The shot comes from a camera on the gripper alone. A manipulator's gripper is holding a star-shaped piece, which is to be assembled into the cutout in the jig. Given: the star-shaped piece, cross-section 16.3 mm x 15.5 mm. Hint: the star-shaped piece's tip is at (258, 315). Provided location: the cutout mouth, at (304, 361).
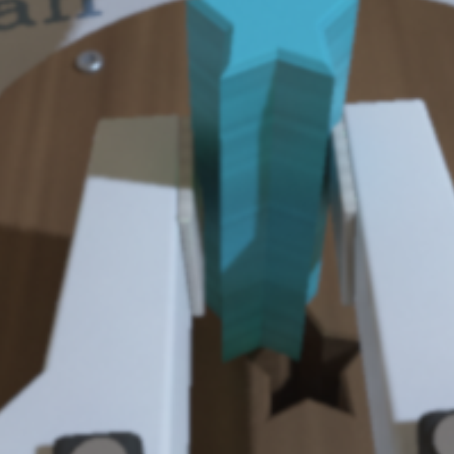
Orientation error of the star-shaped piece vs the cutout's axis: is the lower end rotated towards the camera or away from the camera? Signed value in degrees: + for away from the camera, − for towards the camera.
6
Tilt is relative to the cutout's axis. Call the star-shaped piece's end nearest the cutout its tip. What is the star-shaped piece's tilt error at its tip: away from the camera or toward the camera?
The tip is off by 6° away from the camera.
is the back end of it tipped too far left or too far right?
right
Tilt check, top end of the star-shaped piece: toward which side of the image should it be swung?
Left
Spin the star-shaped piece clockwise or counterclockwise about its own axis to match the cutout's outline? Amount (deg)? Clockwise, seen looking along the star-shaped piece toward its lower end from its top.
0°
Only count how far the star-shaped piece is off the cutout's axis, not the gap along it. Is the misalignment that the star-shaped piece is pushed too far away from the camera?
Yes
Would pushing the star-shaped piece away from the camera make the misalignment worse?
Yes
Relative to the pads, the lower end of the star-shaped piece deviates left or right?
left
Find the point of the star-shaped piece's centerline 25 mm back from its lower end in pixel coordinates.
(263, 220)
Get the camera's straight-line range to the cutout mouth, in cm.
14.3 cm
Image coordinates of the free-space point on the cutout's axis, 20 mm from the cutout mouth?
(306, 276)
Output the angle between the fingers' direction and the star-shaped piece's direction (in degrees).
79
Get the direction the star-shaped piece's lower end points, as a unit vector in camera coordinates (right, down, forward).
[-0.03, 0.67, 0.74]
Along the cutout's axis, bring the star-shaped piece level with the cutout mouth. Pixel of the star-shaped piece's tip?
(258, 326)
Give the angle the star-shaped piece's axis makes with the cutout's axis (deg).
7
